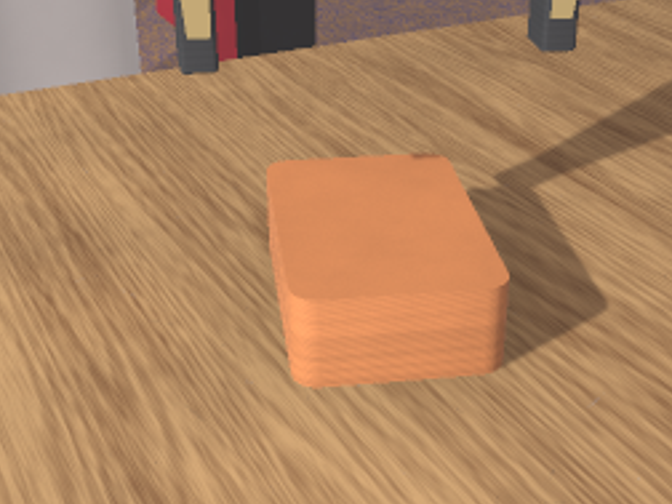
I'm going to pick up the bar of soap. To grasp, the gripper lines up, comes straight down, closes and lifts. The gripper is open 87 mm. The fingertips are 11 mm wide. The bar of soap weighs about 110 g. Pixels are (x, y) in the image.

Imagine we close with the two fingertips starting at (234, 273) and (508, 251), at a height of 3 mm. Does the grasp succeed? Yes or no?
Yes
